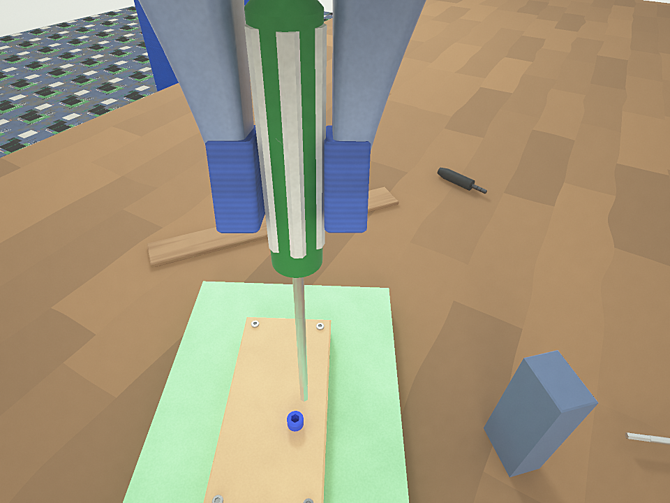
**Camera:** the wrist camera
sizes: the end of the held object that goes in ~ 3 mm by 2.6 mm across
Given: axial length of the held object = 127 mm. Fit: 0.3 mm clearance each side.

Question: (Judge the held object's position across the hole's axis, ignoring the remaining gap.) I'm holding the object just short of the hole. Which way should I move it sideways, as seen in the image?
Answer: Left.
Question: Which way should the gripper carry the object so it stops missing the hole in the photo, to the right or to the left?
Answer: It should carry it to the left.
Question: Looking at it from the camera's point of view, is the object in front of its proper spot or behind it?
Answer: front
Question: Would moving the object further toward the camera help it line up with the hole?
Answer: No
